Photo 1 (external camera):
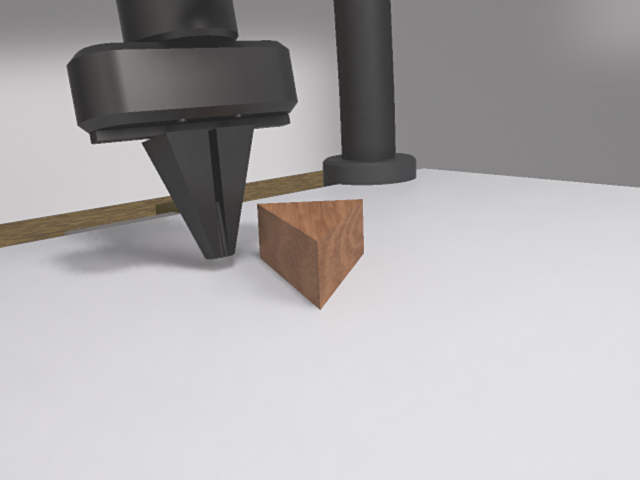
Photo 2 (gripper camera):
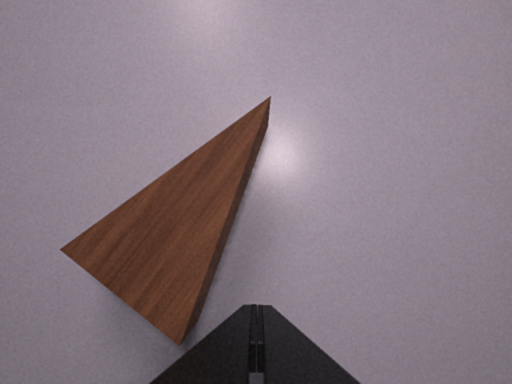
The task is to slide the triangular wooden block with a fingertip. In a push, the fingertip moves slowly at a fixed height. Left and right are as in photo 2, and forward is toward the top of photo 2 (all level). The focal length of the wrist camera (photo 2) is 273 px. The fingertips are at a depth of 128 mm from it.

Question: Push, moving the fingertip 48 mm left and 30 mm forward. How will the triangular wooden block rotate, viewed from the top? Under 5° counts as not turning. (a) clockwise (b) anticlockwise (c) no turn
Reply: a
